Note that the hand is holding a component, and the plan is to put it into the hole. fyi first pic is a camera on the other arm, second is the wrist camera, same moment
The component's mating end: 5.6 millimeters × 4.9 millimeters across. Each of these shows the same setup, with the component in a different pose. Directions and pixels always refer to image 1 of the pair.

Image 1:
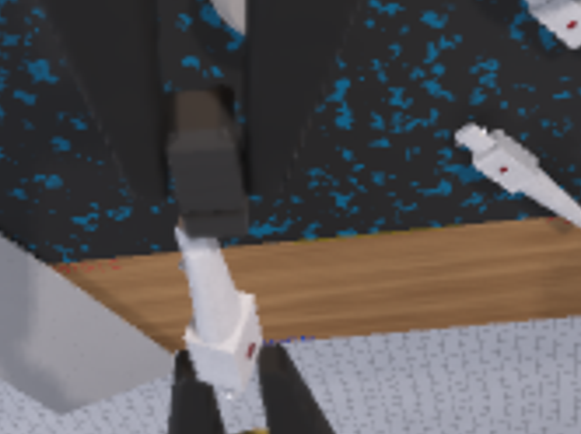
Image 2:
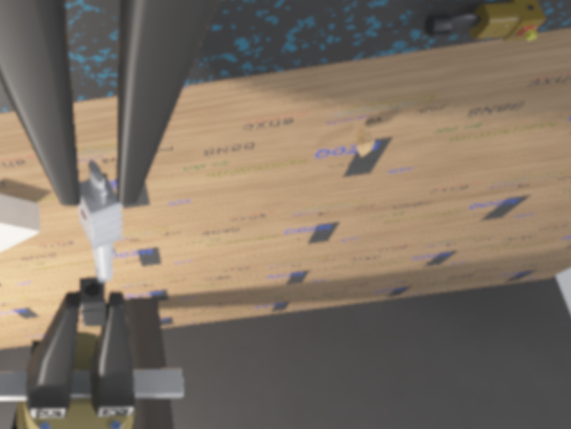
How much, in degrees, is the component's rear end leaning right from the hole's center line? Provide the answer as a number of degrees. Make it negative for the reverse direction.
1
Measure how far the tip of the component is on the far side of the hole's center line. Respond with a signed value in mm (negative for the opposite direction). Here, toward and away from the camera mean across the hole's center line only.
2.4
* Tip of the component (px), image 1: (193, 222)

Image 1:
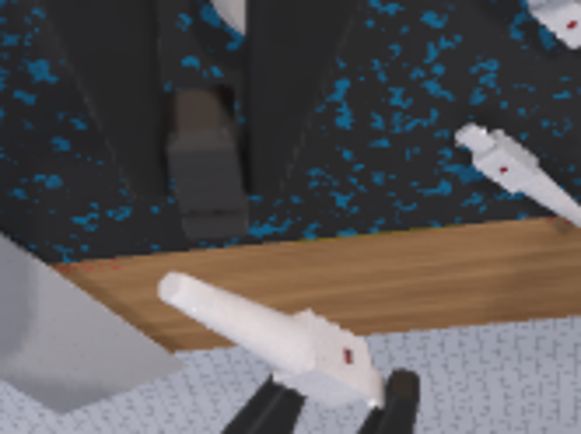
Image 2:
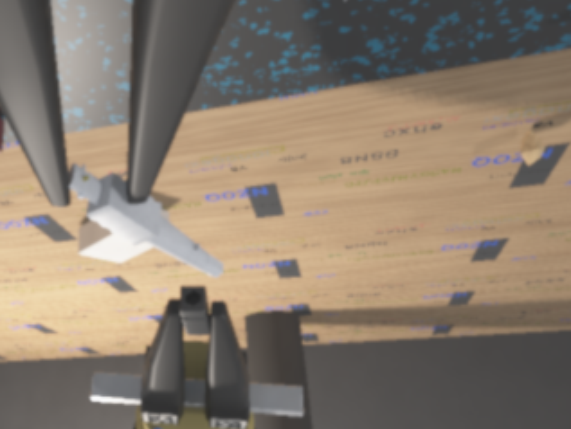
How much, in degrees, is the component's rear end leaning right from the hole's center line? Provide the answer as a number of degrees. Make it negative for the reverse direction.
33
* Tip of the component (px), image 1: (169, 285)

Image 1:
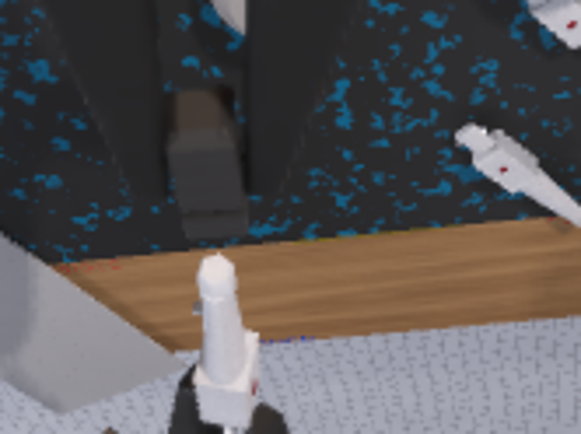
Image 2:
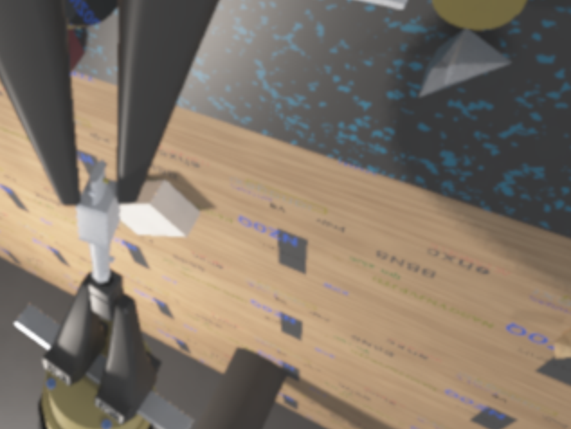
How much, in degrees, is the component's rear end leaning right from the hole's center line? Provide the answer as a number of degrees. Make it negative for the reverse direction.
-2
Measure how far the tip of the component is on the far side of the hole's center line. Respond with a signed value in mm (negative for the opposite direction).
-3.3
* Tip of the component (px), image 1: (215, 268)

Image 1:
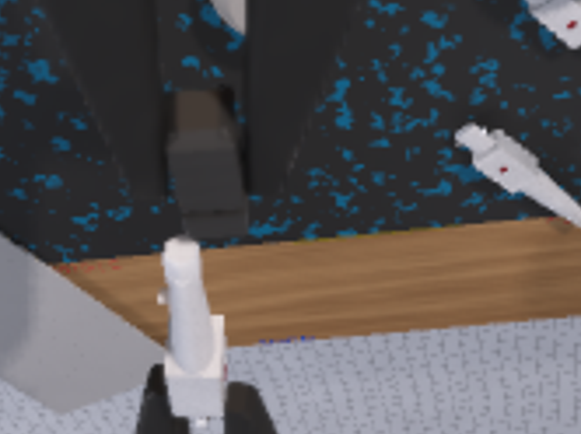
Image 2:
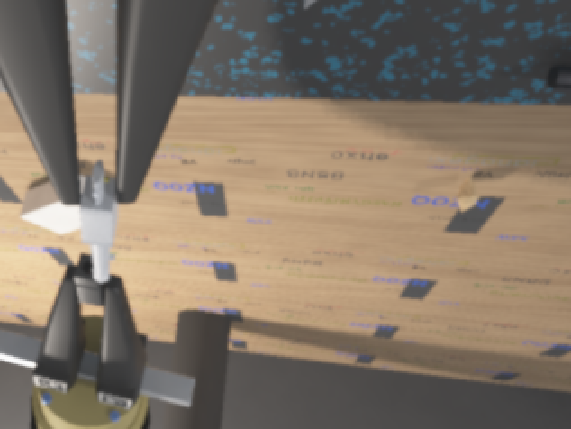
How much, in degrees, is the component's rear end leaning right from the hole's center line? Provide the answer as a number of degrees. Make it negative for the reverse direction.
-3
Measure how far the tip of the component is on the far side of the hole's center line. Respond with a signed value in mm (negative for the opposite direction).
-3.1
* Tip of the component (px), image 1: (180, 249)
